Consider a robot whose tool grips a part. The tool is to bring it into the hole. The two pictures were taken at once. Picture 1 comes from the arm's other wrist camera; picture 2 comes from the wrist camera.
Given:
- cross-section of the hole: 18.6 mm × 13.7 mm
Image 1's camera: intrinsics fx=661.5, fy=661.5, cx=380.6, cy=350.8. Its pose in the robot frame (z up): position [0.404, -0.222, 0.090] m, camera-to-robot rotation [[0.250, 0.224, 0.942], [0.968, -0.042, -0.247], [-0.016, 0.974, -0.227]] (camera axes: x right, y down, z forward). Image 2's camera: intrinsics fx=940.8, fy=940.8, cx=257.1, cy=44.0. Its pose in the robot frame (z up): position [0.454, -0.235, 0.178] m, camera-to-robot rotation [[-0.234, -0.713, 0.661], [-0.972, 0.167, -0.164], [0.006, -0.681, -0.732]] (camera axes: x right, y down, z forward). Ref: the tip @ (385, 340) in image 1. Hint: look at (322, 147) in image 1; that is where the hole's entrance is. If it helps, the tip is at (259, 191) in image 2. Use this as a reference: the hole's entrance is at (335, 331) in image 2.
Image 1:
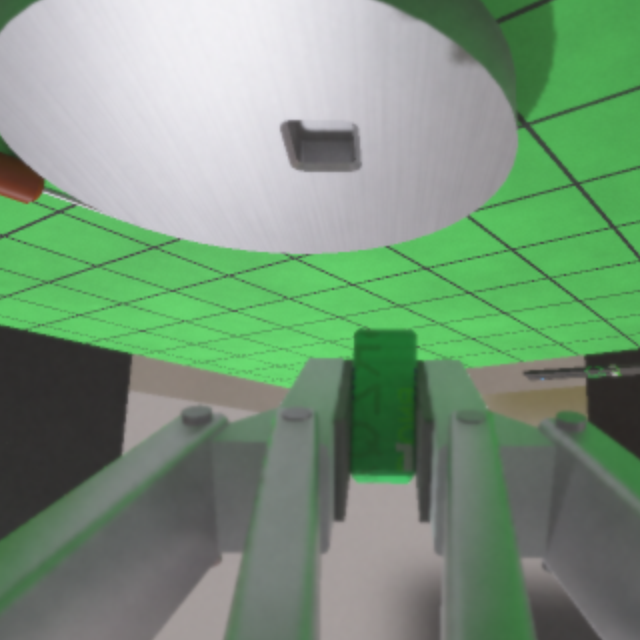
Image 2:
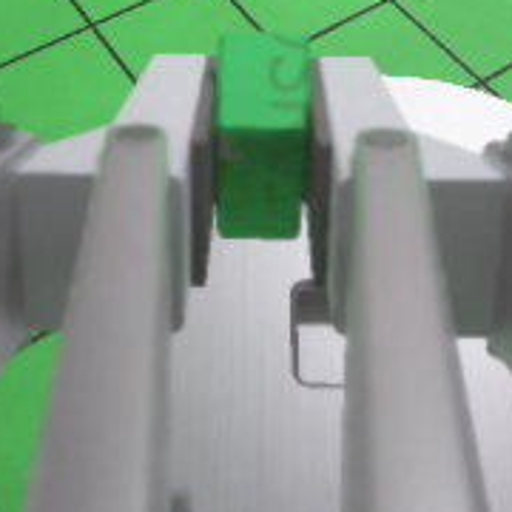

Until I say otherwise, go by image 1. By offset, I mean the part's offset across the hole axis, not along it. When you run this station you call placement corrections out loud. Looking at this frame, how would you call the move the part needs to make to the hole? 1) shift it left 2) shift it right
1

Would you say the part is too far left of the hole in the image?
No

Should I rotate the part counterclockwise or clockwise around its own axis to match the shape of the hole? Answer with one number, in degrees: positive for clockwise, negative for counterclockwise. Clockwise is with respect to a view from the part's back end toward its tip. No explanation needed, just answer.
0

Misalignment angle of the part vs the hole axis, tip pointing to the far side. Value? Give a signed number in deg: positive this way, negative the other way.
3

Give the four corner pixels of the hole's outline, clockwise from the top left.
(285, 123), (351, 124), (355, 169), (297, 168)

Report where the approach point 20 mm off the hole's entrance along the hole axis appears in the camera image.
(319, 232)

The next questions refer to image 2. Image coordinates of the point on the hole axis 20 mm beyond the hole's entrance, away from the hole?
(342, 277)

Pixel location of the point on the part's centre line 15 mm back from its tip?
(261, 136)

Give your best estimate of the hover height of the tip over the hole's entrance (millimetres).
43.2

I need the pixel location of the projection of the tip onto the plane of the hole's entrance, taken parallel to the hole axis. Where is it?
(257, 322)

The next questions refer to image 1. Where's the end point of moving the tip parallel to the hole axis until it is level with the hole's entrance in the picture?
(388, 152)

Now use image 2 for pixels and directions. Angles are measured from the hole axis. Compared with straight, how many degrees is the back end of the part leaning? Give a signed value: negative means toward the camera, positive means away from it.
-3°
